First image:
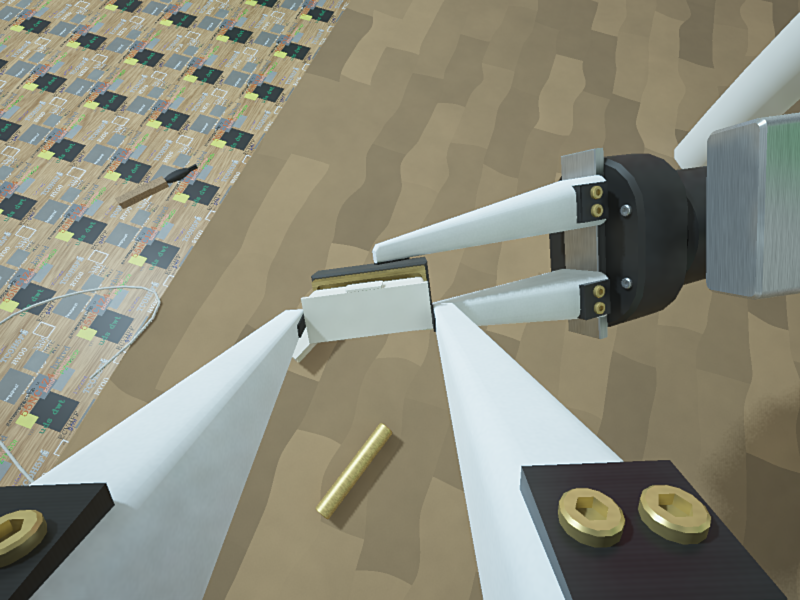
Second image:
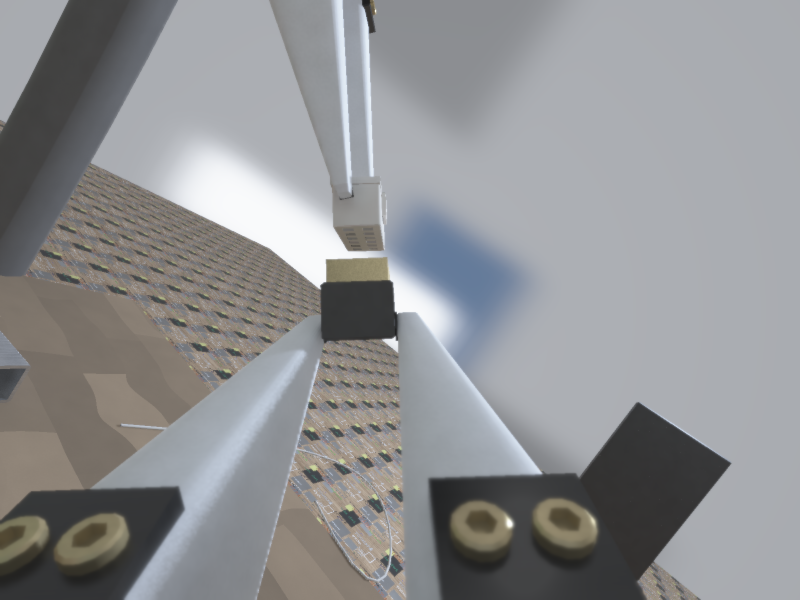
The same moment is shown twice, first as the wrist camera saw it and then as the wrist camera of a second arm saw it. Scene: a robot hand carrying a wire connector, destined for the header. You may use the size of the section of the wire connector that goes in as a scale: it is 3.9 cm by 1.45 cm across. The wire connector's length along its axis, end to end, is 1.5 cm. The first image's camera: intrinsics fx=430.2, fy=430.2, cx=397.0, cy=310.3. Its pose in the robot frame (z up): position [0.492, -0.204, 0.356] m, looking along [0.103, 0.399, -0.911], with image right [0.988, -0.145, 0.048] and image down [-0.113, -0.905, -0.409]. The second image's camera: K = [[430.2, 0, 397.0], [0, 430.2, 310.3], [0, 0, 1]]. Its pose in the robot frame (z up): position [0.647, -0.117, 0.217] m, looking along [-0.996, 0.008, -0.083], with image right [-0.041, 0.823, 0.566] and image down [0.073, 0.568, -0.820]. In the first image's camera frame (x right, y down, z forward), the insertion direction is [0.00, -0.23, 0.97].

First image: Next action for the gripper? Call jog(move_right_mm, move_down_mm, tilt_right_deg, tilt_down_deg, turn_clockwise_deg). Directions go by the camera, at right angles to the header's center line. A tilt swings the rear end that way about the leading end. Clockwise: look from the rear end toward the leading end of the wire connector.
jog(-0.2, 0.2, 0, 0, 0)

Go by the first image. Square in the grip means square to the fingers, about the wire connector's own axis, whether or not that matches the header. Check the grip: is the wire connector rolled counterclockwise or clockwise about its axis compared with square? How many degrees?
5° counterclockwise
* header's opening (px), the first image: (371, 298)
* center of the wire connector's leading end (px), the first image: (370, 303)
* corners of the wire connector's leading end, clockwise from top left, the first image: (312, 291), (422, 276), (427, 316), (319, 330)
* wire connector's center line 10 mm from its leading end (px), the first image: (368, 310)
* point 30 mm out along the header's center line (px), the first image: (365, 318)
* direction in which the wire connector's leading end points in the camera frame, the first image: [0.00, -0.23, 0.97]
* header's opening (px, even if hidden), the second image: (362, 269)
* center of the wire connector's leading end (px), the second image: (362, 240)
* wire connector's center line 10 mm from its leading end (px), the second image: (361, 211)
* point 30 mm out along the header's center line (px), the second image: (360, 183)
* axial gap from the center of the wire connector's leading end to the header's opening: 10 mm
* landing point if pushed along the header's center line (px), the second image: (362, 269)
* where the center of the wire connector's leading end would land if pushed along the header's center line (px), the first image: (372, 298)
